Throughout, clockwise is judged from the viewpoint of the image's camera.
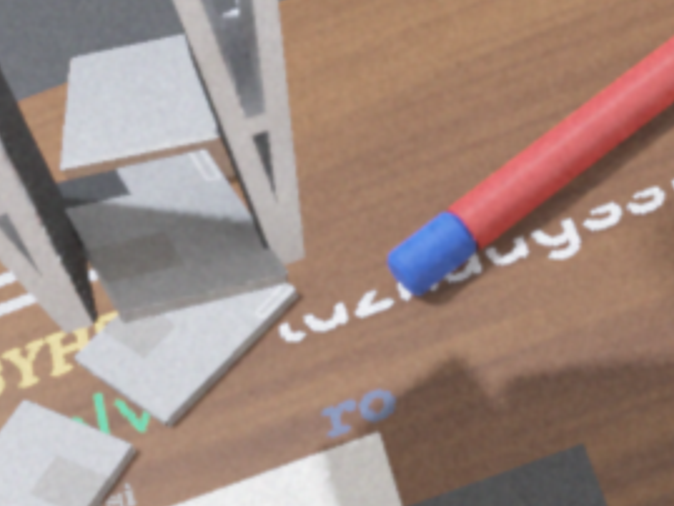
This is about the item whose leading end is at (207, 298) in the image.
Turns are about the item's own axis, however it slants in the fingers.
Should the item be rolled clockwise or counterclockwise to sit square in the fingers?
Counterclockwise
